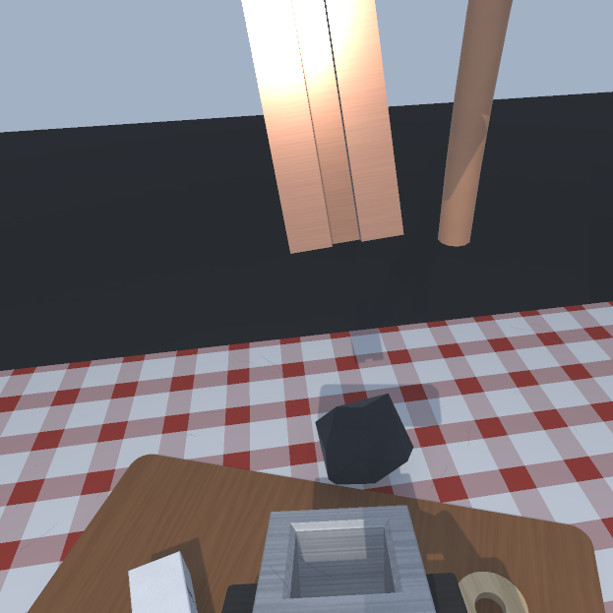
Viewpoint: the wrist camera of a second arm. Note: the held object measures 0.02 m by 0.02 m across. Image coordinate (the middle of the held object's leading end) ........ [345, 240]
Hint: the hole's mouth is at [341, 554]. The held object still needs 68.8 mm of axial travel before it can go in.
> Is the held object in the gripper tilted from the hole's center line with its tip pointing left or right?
Right
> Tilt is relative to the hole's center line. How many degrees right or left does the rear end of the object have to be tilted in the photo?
7° right.
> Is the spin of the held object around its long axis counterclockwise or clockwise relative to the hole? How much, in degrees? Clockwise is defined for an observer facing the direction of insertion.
0°
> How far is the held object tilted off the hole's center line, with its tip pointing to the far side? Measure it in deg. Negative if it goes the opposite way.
0
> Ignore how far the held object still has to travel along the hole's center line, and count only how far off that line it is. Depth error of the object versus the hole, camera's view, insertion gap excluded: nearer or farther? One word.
farther
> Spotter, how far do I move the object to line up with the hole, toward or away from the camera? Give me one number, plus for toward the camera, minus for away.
+4.6 mm
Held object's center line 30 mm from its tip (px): [317, 67]
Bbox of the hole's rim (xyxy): [289, 521, 395, 593]
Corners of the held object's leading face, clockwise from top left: [297, 244], [389, 229], [403, 234], [290, 253]
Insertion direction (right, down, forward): [0.03, 0.96, 0.29]
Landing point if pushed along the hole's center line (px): [354, 540]
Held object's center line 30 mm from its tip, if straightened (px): [339, 65]
